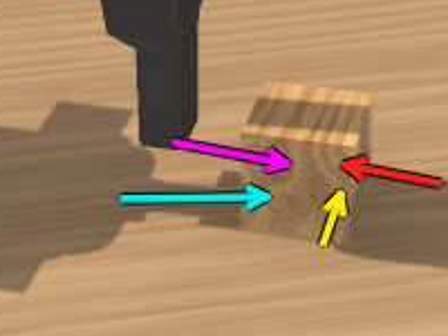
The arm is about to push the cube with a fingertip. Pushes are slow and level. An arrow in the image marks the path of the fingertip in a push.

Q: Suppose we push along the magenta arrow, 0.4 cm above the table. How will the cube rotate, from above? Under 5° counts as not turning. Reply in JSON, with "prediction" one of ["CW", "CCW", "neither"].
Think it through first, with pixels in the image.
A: The push goes from (175, 142) to (286, 163).
In the image, it goes mostly right.
The center of mass is at (307, 161). Projected to the push's height, it's at (306, 193).
The push's line passes above the center of mass.
Pushing right, above the center of mass, turns it clockwise.
Answer: {"prediction": "CW"}
